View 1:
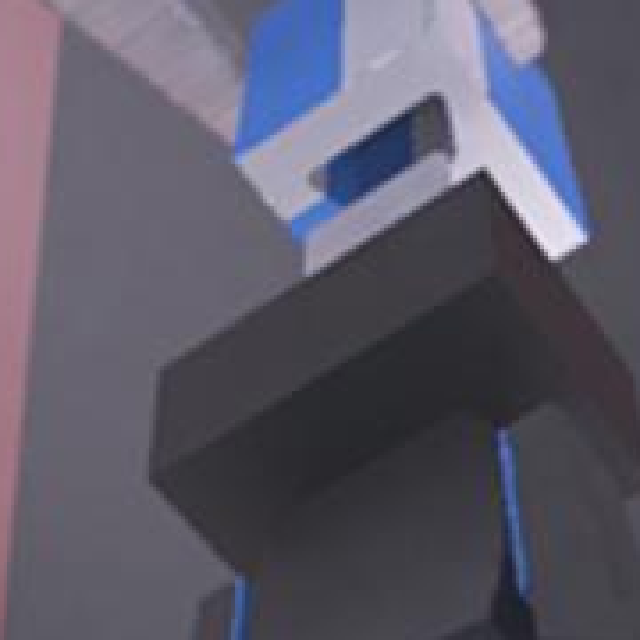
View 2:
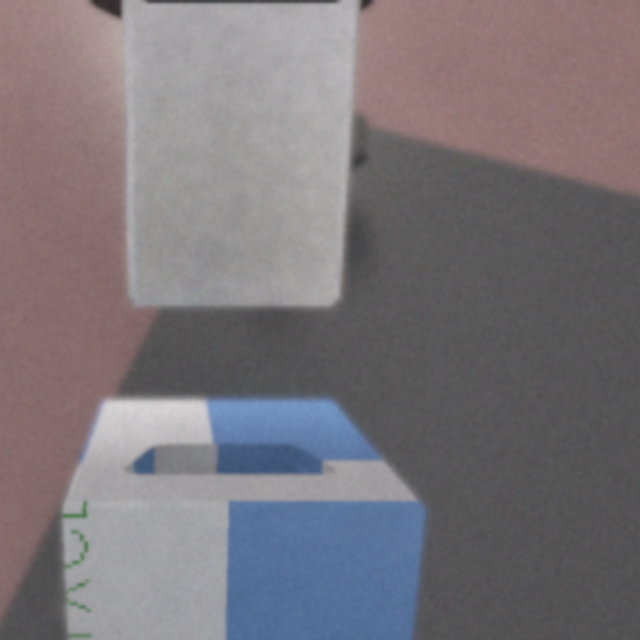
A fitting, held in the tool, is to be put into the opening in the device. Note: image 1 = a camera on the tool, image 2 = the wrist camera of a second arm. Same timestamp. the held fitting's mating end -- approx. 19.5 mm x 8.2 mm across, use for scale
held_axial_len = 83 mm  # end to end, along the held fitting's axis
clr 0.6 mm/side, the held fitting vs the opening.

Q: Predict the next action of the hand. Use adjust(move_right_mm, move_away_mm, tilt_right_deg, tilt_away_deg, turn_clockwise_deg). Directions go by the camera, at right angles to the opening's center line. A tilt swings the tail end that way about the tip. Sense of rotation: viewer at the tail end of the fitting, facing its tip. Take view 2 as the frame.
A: adjust(0.0, 0.0, 0, 0, 0)
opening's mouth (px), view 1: [390, 161]
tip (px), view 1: [391, 216]
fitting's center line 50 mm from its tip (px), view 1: [398, 452]
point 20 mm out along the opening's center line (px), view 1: [392, 231]
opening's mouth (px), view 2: [227, 458]
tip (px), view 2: [231, 301]
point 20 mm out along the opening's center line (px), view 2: [232, 257]
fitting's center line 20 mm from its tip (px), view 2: [236, 72]
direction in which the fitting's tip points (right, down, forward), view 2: [0.00, 0.96, 0.27]
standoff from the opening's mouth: 15.9 mm
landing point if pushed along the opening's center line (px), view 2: [227, 458]
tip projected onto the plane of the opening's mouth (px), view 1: [390, 161]
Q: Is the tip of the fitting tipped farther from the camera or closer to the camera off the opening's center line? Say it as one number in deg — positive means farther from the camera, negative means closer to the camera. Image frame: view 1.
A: 0
